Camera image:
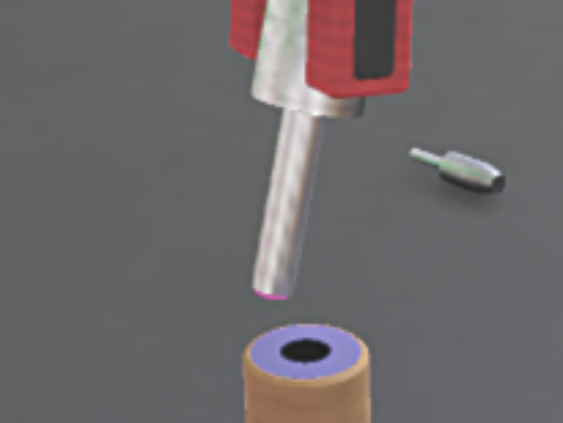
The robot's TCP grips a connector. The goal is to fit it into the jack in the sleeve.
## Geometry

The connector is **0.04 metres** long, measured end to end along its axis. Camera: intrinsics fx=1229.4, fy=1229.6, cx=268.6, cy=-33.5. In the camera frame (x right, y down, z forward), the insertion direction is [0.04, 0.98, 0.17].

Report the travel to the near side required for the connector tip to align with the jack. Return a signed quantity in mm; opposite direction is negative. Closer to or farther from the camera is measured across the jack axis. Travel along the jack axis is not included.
+7
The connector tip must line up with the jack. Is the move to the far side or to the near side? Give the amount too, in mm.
Near side, 7 mm
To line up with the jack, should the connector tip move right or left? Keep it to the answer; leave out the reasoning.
Right
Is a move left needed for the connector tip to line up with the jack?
No
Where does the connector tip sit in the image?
(271, 294)
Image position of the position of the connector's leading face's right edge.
(286, 297)
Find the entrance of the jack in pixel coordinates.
(305, 351)
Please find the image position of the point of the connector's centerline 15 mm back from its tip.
(300, 135)
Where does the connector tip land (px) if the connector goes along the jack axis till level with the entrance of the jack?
(272, 315)
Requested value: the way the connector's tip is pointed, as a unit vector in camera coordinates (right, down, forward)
[-0.18, 0.98, 0.05]
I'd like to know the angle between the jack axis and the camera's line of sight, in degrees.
62.6°
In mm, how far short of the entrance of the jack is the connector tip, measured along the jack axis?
2 mm
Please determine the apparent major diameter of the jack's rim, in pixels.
52 px
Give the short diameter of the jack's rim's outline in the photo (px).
25 px
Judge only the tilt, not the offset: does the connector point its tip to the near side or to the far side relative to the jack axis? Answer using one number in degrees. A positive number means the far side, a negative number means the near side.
-6.9
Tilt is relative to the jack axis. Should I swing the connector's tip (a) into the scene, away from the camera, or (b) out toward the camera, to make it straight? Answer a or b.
a
